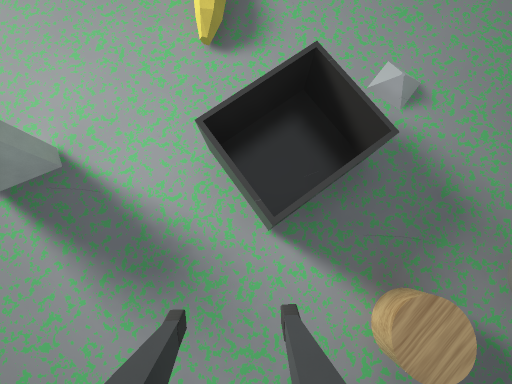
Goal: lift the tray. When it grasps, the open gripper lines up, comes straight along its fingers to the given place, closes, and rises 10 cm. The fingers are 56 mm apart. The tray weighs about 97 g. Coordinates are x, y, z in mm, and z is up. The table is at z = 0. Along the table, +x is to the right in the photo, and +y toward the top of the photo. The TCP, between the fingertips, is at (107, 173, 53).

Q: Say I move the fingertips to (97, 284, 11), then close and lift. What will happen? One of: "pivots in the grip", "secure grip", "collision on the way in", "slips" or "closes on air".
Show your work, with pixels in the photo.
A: Open fingertips: (195, 162) and (262, 159)
Their height above the table: 11 mm
Way in: clear.
The fingers overlap it by 49 mm from their tips.
Width at the pads: 25 mm
Once gripped, the pads press on it head-on.
Weight: about 97 g
Center of mass: (290, 144)
The pads can hold that.
Answer: secure grip

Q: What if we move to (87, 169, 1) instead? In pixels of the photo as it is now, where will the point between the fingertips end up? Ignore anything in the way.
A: (214, 304)

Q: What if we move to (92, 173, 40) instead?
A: (212, 311)

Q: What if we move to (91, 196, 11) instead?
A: (219, 269)

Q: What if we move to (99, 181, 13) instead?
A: (228, 290)

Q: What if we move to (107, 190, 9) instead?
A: (239, 278)

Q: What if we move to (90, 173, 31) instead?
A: (212, 307)

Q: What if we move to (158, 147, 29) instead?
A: (312, 349)
